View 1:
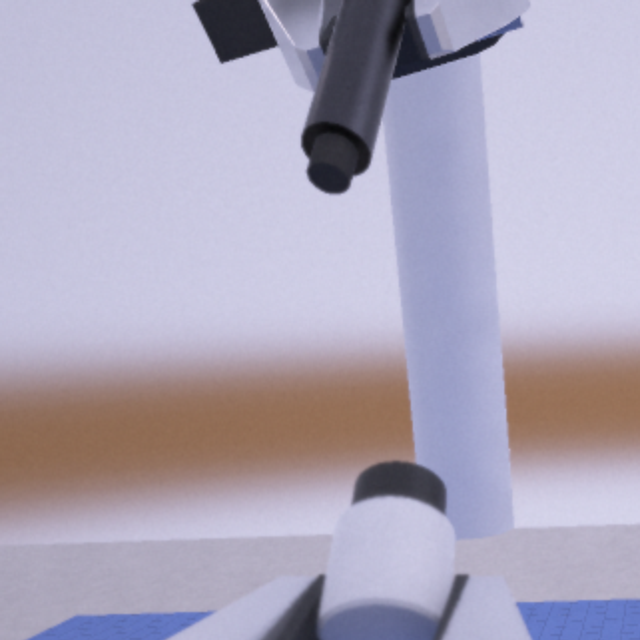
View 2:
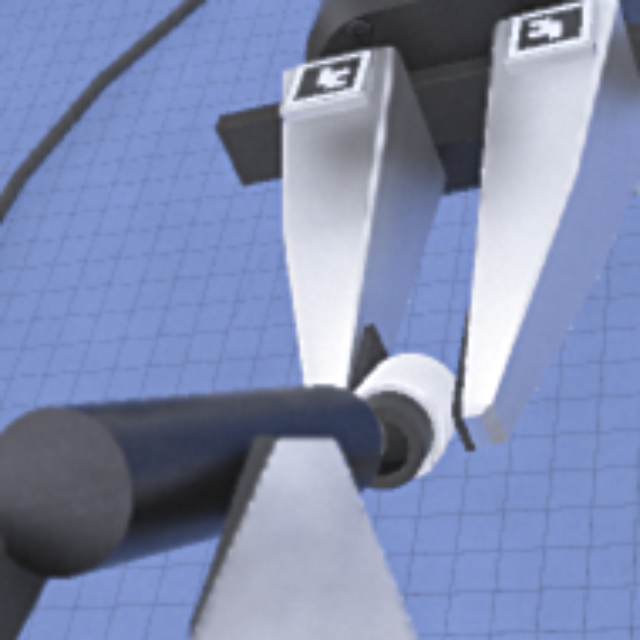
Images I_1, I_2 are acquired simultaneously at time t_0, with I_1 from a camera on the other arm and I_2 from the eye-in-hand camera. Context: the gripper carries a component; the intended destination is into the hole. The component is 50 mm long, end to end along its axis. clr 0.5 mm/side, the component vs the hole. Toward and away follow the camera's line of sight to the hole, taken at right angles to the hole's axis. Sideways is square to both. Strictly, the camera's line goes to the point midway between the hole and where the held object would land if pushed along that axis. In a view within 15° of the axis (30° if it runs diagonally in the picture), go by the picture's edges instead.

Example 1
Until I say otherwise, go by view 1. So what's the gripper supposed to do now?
Tilt the component's back end 16° away from the viewer, pivoting on its tip. Shift the component 18.5 mm to the right and 10.4 mm away from the viewer. Then slide it straight in.
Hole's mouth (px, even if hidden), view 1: (401, 490)
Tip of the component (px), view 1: (328, 179)
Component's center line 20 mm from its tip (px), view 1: (351, 95)
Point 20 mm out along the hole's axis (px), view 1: (413, 392)
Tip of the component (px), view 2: (353, 440)
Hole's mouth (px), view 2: (379, 448)
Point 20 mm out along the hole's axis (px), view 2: (344, 496)
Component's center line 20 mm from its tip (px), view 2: (260, 456)
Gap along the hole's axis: 55.1 mm
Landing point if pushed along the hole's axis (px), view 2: (450, 318)
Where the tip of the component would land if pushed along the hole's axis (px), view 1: (264, 408)
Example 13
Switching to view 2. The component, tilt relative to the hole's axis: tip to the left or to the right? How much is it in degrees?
10° right
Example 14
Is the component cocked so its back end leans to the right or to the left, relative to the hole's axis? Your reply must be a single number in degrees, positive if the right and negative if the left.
-10
